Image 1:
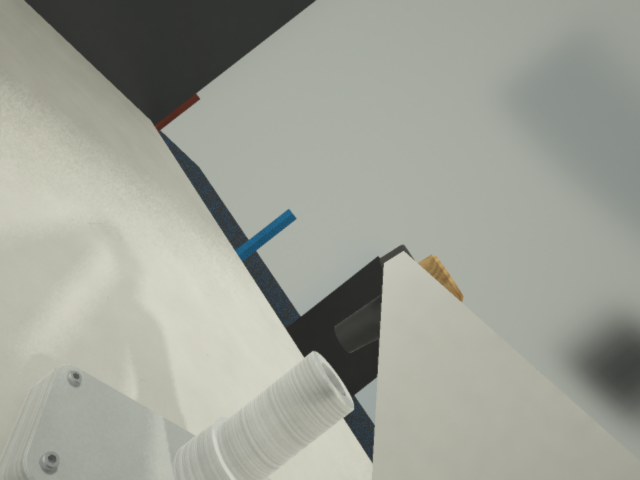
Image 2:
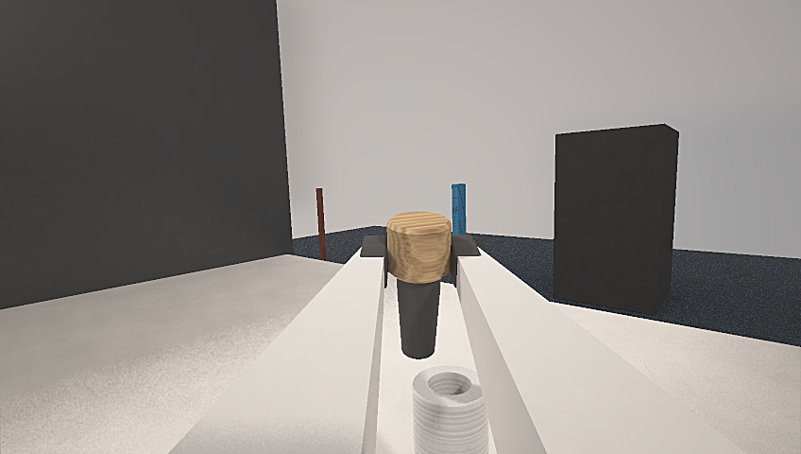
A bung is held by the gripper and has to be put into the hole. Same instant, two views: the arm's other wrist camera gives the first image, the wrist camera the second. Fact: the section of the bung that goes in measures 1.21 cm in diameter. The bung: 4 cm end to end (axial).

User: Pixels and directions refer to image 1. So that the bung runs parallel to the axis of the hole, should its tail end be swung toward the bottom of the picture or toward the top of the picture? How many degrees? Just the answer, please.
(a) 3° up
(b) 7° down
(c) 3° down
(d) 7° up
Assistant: d
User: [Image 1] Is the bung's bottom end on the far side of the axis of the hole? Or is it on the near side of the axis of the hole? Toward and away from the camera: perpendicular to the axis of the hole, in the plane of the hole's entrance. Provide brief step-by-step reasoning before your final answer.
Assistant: Image 1: tip at [342, 339], hole at [333, 378]
Image 2: tip at [418, 348], hole at [449, 383]
Let g be the gap along the axis, d the offset away from image 1's camera, and s the offset downward in image 1
s ≈ -8.1 mm
In image 1 it looks 9.7 mm out along the axis: 0.98 g + 0.17 d + 0.01 s = 9.7
In image 2 it looks -9.0 mm across the axis (right is positive): 0.41 d + 0.91 s = -9.0
Solving: g = 10.7 mm, d = -4.0 mm
Answer: near side
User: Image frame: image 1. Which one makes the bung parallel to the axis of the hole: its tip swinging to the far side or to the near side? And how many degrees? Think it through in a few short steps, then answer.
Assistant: If it were straight, the bung would be seen about 84° from end-on
It's seen about 74° from end-on
Its tail end leans 84 - 74 = 10° to the near side, so its tip points to the far side
Answer: 10° to the near side
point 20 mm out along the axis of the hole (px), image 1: [380, 341]
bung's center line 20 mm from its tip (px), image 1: [394, 308]
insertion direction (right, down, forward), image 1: [-0.79, 0.62, -0.01]
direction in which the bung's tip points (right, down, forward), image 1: [-0.82, 0.54, 0.19]
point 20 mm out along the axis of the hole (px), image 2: [448, 317]
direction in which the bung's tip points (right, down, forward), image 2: [0.01, 0.94, 0.33]
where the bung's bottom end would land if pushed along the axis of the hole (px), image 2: [419, 382]
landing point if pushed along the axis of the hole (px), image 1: [317, 359]
